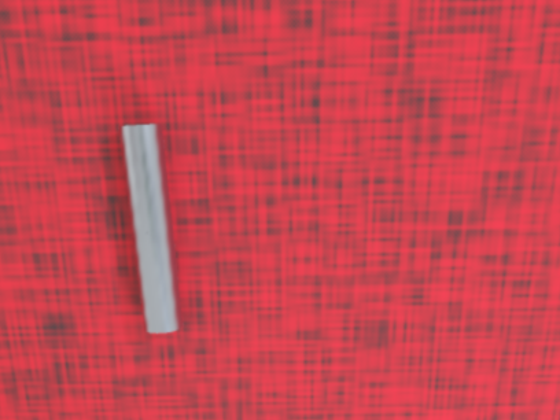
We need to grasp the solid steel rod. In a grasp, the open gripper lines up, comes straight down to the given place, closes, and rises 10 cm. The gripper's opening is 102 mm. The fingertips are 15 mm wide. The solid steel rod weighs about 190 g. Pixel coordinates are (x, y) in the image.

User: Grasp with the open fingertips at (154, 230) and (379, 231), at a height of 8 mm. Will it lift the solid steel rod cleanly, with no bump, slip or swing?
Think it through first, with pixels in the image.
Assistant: Way in: a finger hits the solid steel rod at (146, 217).
Answer: No.
